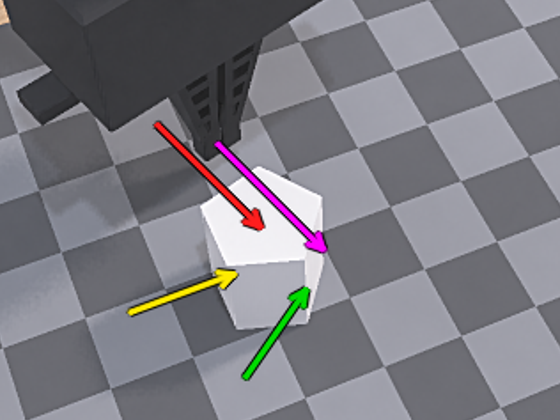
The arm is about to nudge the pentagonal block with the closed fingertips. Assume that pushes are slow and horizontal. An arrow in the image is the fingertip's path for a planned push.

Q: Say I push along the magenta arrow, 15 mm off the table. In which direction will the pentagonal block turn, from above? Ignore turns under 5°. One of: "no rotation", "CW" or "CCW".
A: CW
